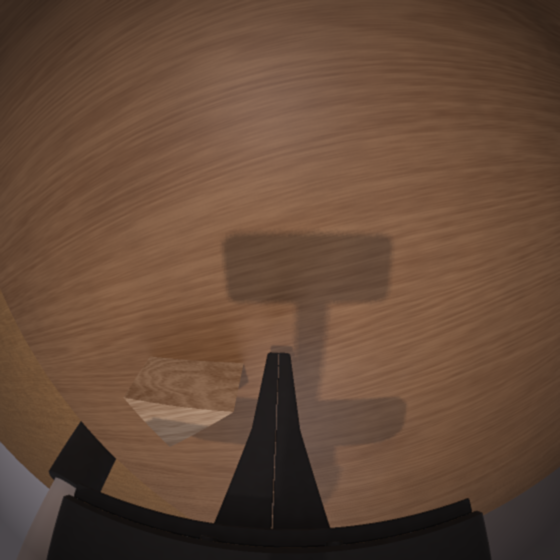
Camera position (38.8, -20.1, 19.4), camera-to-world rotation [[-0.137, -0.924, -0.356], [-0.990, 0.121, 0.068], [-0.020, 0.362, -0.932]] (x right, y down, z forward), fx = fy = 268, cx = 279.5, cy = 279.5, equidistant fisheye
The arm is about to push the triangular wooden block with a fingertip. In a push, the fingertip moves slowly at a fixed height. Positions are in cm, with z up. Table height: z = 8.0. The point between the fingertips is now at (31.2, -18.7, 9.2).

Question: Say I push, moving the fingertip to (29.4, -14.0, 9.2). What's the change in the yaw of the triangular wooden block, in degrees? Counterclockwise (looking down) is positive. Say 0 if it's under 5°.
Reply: -28
